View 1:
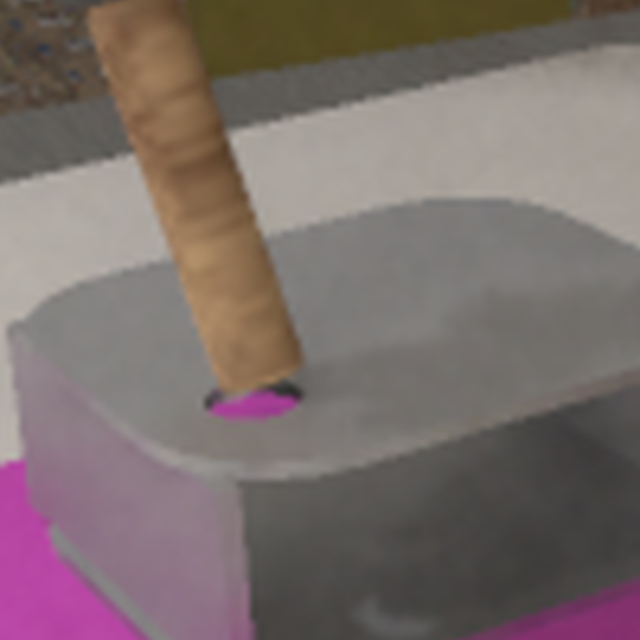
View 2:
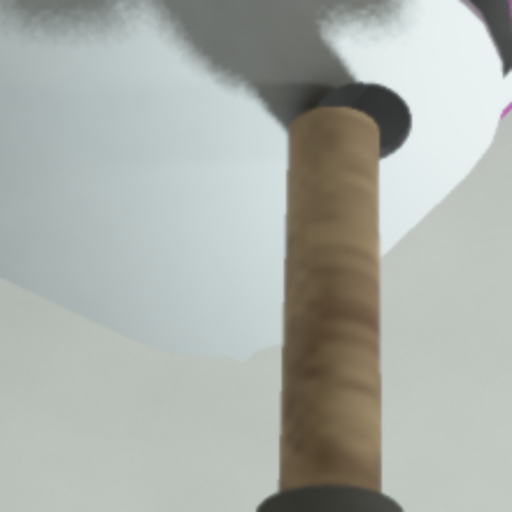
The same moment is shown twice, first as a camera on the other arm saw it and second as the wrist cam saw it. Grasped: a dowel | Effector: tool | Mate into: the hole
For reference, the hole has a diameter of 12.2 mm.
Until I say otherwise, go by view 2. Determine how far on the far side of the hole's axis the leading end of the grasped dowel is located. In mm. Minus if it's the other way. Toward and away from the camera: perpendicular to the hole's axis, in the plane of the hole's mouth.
+0.3
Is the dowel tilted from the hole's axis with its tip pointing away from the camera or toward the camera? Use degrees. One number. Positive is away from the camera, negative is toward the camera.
-16
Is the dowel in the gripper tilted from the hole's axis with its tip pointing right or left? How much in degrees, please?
1 degree right
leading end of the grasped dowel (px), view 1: [262, 374]
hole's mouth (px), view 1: [253, 398]
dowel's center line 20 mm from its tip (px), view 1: [208, 221]
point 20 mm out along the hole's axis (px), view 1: [240, 243]
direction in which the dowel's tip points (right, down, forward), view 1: [0.31, 0.89, 0.33]
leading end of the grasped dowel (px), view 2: [333, 134]
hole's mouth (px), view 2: [362, 123]
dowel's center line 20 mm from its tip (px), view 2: [332, 277]
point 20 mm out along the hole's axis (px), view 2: [364, 232]
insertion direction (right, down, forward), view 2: [0.03, -0.76, 0.65]
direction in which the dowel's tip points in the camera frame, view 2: [0.02, -0.91, 0.41]
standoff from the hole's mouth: 1.7 mm
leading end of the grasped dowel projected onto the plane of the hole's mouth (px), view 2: [333, 126]
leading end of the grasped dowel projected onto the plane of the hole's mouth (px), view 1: [263, 387]
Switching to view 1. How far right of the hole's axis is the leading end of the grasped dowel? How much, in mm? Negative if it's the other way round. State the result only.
+1.3
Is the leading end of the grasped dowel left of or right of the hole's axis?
right
